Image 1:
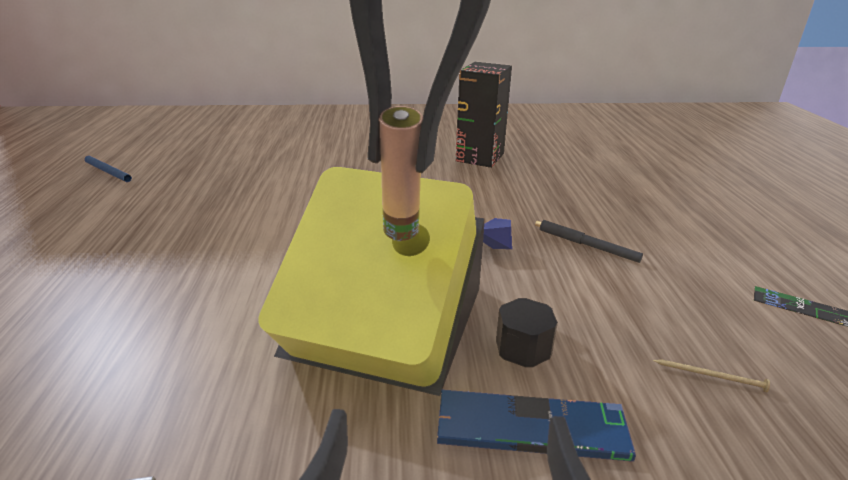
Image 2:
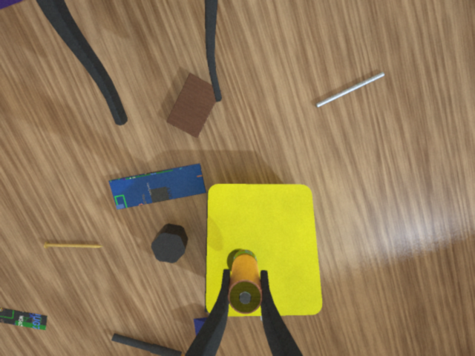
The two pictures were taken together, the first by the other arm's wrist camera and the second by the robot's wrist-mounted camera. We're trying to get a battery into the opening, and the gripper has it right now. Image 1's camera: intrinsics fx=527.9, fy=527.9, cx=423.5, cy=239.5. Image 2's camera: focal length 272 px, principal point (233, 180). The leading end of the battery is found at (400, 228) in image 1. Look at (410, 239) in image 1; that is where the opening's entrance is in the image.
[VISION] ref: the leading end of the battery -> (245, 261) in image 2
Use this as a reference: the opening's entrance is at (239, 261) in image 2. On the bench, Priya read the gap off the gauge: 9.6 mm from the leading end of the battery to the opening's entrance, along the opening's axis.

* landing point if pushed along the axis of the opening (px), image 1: (404, 238)
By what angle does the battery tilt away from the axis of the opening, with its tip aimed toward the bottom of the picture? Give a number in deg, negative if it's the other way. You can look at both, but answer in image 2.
-17
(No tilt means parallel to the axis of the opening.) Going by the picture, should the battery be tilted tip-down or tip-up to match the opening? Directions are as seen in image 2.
tip-down
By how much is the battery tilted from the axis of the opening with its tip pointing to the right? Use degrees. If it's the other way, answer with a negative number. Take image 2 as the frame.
5
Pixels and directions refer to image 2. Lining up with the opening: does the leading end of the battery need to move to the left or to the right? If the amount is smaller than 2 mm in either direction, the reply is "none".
left
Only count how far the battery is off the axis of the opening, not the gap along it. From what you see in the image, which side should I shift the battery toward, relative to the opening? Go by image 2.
The left
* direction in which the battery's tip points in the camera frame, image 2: [0.04, 0.00, 1.00]
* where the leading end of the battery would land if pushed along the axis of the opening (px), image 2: (244, 261)
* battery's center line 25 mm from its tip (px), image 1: (401, 190)
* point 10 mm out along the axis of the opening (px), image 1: (407, 229)
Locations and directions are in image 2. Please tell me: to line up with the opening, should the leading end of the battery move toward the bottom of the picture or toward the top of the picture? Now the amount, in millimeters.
0.0 mm
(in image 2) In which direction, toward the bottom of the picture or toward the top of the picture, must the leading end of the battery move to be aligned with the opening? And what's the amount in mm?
0.0 mm
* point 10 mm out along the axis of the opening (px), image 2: (240, 261)
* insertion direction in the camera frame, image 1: [0.14, 0.51, 0.85]
